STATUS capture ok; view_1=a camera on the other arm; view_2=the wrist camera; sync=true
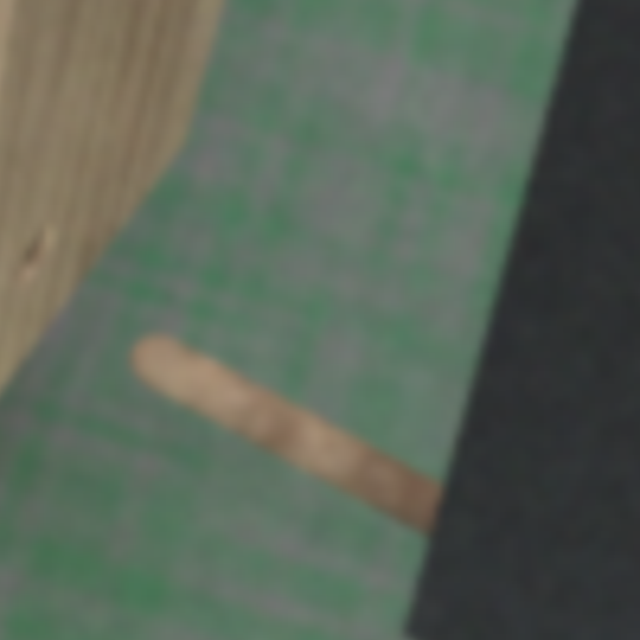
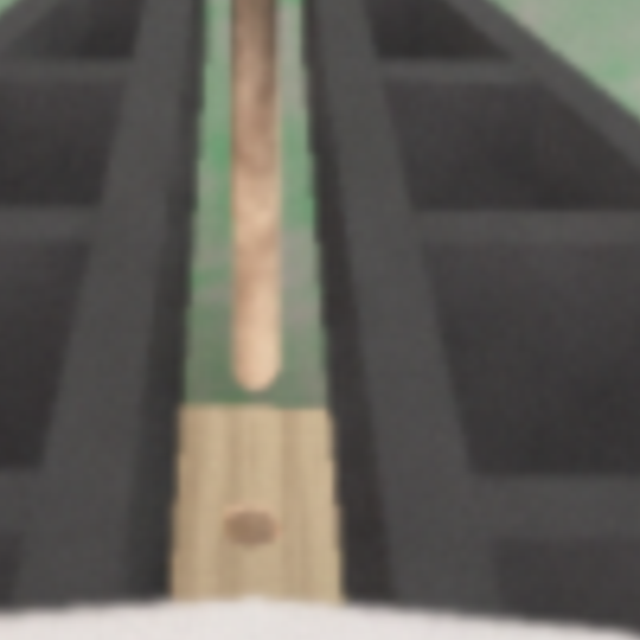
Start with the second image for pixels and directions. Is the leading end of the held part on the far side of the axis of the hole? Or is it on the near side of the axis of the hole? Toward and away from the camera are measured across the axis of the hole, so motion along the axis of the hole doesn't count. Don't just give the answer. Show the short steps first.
The second image: tip at (255, 384), hole at (251, 523)
The first image: tip at (135, 348), hole at (34, 254)
Let g be the gap along the axis, d the offset away from the second image's camera, and s the offset to the right in the second image
s ≈ 0.4 mm
In the second image it looks 10.6 mm out along the axis: 0.84 g + 0.55 d = 10.6
In the first image it looks 2.7 mm across the axis (down is positive): 0.59 d + 0.81 s = 2.7
Solving: g = 10.0 mm, d = 4.0 mm
Answer: Far side
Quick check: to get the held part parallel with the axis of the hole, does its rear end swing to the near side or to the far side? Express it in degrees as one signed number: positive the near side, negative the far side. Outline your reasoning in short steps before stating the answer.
Tip at (255, 384)
30 mm back along its center line: (254, 53)
If it were straight, that would be at (254, 53)
The difference has a component of 0.0 px to the near side
At about 4.09 px/mm, that's 0.0 / 4.09 = 0.0 mm
Its rear end leans asin(0.0 / 30) = 0° that way
Answer: 0
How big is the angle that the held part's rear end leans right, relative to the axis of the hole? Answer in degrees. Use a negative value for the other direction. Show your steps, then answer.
Tip at (255, 384)
30 mm back along its center line: (254, 53)
If it were straight, that would be at (254, 53)
The difference has a component of 0.0 px right
At about 11.08 px/mm, that's 0.0 / 11.08 = 0.0 mm
Its rear end leans asin(0.0 / 30) = 0° that way
Answer: 0
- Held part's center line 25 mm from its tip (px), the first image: (419, 502)
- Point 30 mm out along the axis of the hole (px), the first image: (375, 437)
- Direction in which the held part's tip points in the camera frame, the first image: [-0.84, -0.48, 0.25]
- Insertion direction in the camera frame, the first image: [-0.84, -0.48, 0.25]
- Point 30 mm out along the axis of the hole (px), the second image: (250, 184)
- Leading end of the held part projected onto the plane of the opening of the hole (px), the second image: (255, 494)
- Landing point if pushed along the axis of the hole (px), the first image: (25, 288)
